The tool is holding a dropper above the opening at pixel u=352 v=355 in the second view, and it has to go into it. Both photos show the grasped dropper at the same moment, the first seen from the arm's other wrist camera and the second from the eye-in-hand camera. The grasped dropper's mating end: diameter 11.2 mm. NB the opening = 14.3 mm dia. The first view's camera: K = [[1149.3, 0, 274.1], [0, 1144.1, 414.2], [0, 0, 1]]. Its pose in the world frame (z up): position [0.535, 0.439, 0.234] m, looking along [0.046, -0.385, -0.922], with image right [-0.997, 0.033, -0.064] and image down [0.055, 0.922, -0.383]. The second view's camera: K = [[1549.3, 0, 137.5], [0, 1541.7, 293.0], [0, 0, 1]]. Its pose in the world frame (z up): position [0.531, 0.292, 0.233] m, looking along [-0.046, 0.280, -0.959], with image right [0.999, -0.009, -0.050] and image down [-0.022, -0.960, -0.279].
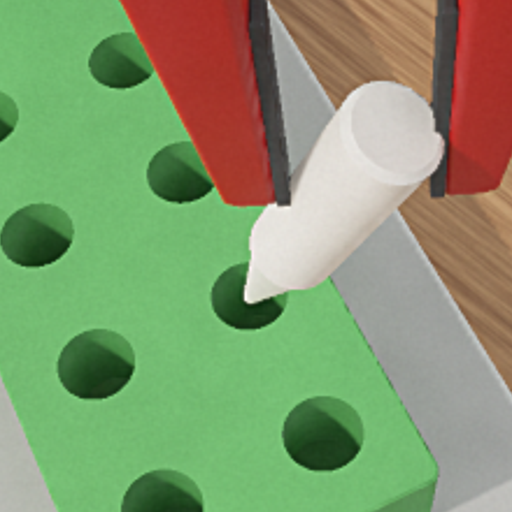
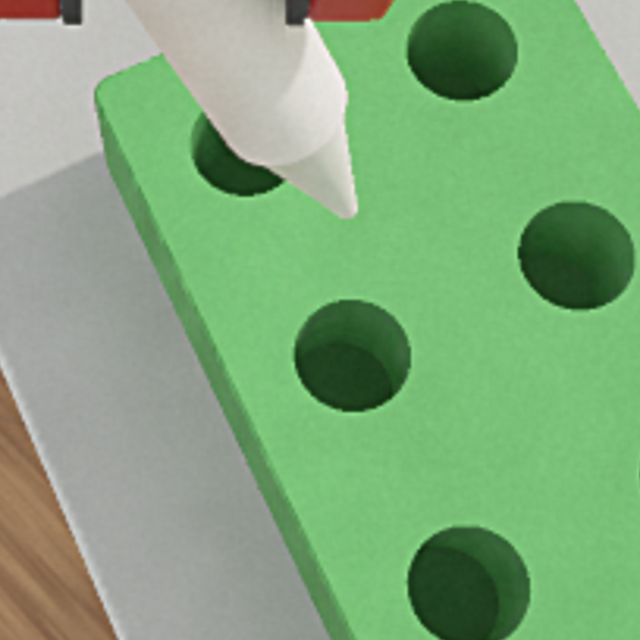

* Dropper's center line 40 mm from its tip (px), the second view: (221, 10)
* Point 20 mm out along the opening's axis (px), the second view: (367, 311)
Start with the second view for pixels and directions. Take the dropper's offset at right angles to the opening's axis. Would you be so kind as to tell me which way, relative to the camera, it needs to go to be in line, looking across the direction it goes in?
Toward the camera
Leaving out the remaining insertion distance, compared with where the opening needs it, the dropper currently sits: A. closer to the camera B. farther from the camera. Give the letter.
B
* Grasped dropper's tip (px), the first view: (250, 296)
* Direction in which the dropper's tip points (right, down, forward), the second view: [0.40, 0.41, 0.82]
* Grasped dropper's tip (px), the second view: (347, 210)
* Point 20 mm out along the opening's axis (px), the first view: (239, 238)
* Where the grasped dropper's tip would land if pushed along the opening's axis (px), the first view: (260, 351)
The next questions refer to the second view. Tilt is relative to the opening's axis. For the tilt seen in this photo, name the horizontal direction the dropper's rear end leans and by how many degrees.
Left, 22°
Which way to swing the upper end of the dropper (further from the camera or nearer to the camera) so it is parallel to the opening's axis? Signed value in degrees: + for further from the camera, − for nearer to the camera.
-3
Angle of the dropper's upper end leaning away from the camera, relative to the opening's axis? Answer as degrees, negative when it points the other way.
+3
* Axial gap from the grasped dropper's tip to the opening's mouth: 0.0207 m
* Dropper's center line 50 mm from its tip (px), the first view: (362, 167)
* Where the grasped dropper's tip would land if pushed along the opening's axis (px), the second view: (334, 265)
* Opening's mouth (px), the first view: (249, 295)
